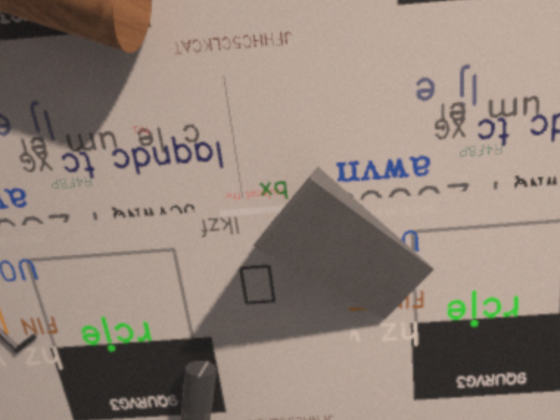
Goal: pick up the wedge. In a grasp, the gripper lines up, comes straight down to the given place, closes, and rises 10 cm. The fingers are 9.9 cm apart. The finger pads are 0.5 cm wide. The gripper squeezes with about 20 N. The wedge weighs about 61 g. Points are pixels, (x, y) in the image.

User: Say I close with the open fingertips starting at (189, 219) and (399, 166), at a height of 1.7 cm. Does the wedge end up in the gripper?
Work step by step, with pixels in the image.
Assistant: Way in: clear.
The fingers overlap it by 2.7 cm from their tips.
They meet a corner or a slope.
That's too steep for friction to hold.
Answer: No
